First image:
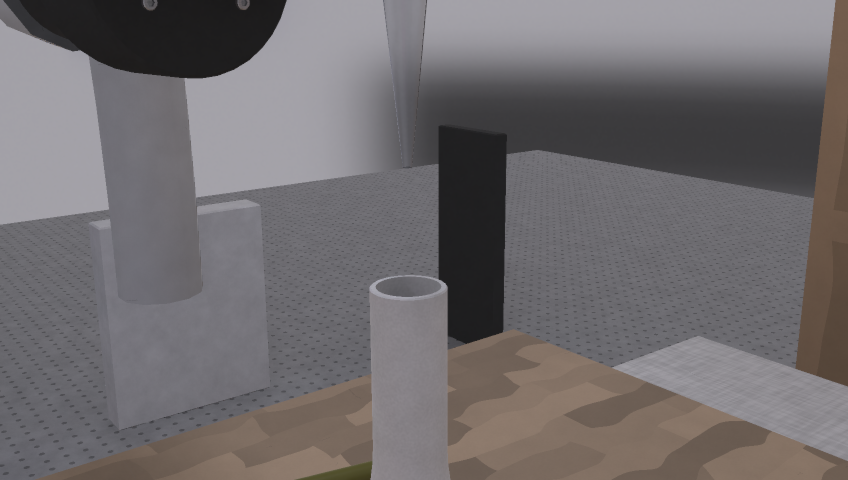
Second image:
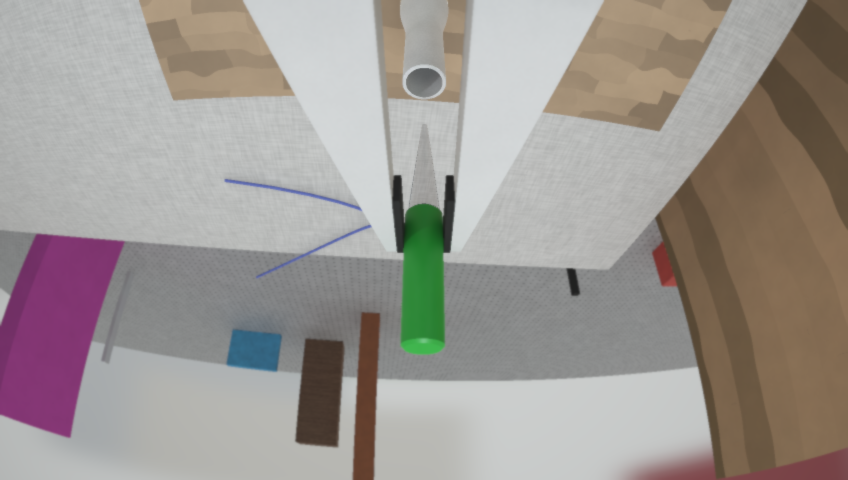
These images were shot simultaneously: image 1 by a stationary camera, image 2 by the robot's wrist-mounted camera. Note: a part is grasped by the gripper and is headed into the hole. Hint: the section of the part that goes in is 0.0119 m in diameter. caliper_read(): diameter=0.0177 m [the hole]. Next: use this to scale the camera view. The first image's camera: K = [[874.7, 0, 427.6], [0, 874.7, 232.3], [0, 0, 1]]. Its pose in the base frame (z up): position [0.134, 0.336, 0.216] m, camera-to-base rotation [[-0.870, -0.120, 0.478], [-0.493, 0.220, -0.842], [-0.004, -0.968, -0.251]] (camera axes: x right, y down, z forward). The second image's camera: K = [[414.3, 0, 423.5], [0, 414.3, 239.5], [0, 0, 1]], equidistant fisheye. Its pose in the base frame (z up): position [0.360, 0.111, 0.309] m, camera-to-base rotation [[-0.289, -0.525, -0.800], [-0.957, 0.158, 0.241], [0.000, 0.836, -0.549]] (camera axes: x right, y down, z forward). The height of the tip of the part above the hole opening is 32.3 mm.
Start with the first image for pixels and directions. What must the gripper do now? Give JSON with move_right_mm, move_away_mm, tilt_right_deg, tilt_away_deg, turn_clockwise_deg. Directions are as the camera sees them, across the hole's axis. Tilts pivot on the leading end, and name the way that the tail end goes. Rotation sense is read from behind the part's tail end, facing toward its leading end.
{"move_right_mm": 0.0, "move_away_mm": -0.2, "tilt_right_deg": 0, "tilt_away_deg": 0, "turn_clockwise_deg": 0}
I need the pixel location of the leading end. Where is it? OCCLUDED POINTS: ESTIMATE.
(407, 167)
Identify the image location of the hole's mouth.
(408, 286)
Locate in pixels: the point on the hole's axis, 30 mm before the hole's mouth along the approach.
(407, 176)
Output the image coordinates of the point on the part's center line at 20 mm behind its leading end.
(406, 89)
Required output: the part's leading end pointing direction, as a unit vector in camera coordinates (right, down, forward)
[0.01, 0.97, 0.26]
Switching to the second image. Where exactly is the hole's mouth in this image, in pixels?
(424, 82)
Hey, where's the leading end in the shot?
(424, 126)
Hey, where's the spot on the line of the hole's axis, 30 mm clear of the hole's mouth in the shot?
(424, 122)
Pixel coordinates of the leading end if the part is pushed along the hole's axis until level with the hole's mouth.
(424, 82)
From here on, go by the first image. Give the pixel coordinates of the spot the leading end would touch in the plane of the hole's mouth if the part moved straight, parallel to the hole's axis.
(408, 286)
